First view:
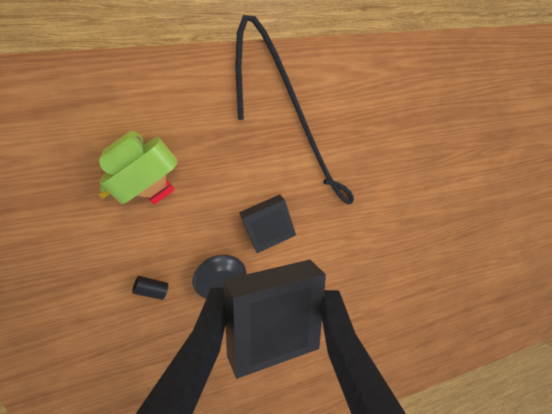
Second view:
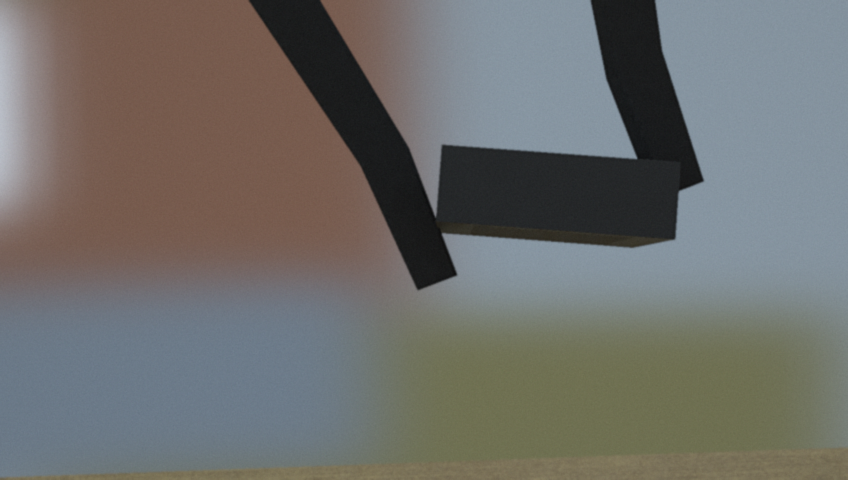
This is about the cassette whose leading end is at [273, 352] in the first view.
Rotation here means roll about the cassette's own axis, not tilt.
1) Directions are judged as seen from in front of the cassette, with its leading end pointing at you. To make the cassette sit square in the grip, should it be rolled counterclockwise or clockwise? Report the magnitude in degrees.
Counterclockwise, 25 degrees

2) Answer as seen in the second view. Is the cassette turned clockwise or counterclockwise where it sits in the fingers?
Clockwise

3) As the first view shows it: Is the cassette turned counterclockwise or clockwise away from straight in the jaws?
Counterclockwise

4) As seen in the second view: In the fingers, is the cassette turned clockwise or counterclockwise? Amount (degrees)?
Clockwise, 25 degrees
